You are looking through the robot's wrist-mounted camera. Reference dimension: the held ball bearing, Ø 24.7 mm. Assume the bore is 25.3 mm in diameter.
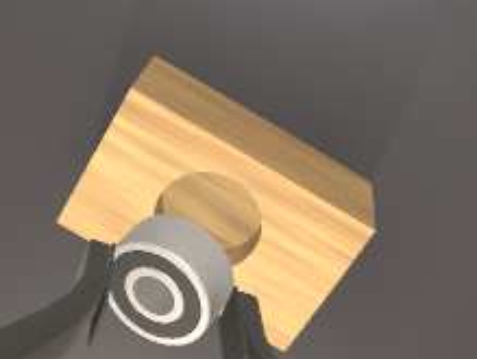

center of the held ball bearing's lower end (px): (179, 266)
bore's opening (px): (207, 222)
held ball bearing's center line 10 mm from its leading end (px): (155, 293)
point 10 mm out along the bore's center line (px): (201, 242)
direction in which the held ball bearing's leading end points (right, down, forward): [0.49, -0.44, 0.75]
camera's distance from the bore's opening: 21.1 cm
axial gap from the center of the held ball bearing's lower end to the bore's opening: 25.2 mm
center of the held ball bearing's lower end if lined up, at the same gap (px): (190, 274)
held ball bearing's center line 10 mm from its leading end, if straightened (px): (170, 290)
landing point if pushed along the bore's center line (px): (197, 215)

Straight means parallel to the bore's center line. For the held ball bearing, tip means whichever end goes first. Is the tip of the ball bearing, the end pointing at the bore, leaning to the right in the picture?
Yes

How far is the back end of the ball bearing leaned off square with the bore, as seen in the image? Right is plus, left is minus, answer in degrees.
-15.3°

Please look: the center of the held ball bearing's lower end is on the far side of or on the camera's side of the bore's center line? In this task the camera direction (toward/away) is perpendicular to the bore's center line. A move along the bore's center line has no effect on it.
camera's side

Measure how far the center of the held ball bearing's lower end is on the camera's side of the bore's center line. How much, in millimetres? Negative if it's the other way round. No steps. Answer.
1.0

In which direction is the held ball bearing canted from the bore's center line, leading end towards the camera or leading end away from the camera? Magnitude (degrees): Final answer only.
towards, 12.5 degrees

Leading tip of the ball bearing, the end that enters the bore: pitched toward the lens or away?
Toward the lens

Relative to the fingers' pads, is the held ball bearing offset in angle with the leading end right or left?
right
